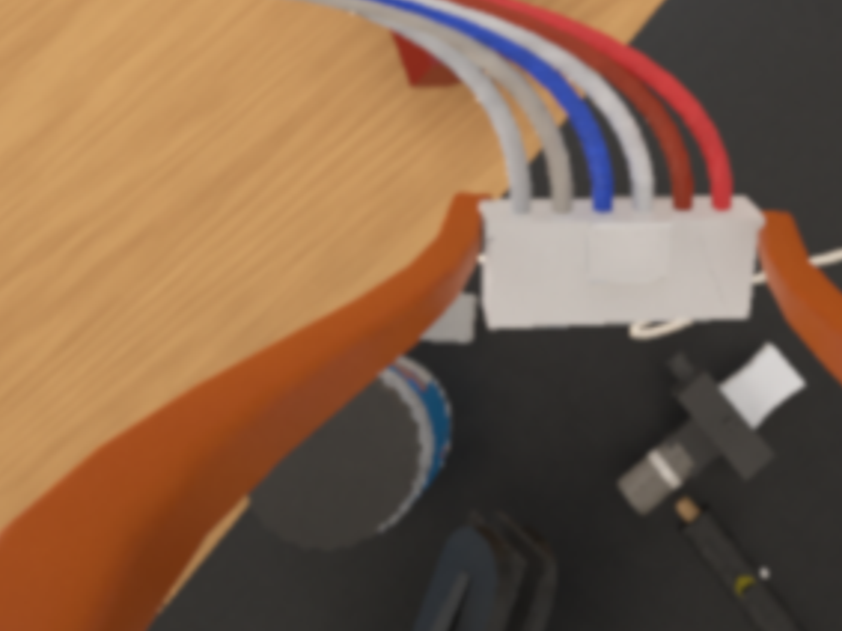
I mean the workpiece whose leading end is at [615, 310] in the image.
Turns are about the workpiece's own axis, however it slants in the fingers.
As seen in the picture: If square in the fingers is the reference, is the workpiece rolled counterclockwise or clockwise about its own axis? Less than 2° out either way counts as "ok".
Counterclockwise

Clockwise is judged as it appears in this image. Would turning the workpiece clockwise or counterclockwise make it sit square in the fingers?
Clockwise
